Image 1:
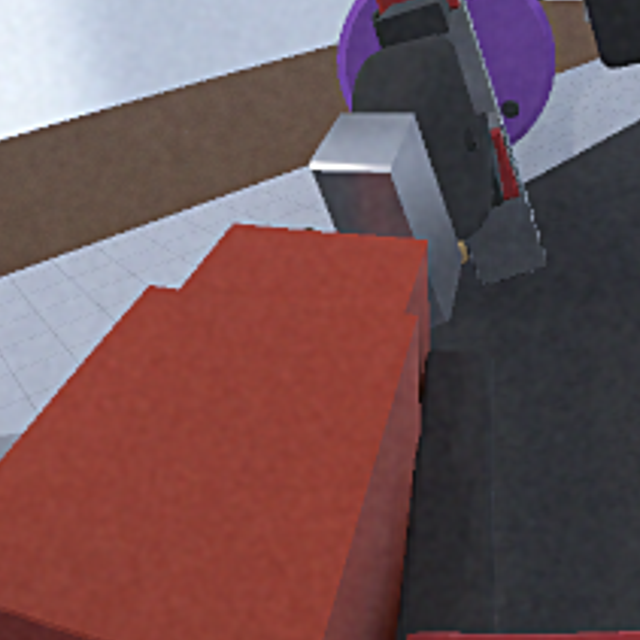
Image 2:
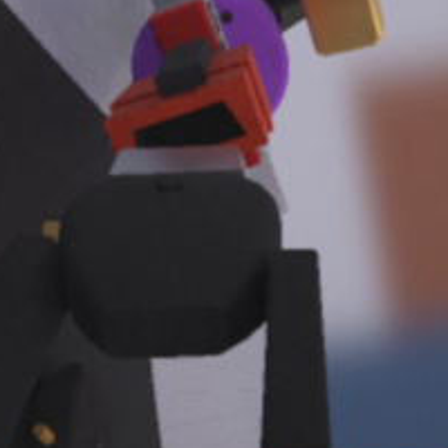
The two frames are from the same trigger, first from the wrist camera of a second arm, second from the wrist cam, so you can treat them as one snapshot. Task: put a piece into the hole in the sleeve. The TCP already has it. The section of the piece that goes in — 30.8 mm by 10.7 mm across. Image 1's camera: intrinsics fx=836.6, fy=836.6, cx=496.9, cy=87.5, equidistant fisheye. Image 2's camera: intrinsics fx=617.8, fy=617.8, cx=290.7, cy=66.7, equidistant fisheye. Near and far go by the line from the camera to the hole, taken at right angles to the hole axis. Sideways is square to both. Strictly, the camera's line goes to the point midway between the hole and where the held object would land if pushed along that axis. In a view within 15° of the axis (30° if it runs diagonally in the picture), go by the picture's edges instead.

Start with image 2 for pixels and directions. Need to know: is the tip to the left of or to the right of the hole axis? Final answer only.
Right

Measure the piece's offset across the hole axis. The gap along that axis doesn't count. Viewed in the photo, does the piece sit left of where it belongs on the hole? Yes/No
No
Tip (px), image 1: (383, 257)
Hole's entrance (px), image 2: (184, 134)
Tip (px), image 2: (181, 170)

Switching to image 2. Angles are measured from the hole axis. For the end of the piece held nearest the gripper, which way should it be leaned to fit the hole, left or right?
left

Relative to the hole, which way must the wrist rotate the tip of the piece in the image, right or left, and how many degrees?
Right, 3 degrees
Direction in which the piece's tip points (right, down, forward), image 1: [-0.07, 0.35, -0.93]
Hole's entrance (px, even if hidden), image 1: (339, 394)
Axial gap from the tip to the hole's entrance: 28.3 mm
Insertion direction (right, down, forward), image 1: [-0.07, 0.28, -0.96]
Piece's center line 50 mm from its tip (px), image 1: (435, 116)

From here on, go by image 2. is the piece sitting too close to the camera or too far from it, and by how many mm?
too close to the camera, 0.8 mm

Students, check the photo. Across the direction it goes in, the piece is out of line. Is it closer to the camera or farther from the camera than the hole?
Closer

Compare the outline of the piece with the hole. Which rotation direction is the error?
Clockwise

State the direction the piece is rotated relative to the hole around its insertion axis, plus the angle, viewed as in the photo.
clockwise, 17°
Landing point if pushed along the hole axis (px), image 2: (192, 134)
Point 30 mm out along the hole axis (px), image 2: (170, 173)

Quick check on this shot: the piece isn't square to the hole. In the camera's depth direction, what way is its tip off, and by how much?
Away from the camera, 3°

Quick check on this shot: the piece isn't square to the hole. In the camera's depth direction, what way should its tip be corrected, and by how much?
Toward the camera, 3°
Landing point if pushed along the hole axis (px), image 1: (333, 379)

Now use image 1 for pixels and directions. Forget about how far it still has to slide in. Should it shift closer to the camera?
No
